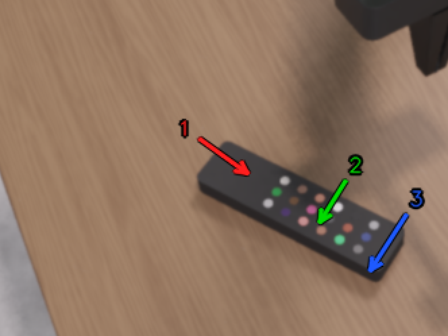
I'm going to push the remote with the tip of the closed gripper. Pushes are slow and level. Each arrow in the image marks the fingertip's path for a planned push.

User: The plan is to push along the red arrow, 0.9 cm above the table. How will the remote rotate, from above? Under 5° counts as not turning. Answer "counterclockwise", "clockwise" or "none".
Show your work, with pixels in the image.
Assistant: The push goes from [200, 139] to [247, 173].
In the image, it goes mostly right.
The center of mass is at [299, 209].
The push's line passes through the center of mass.
Pushing right, through the center of mass, slides it with almost no turn.
Answer: none
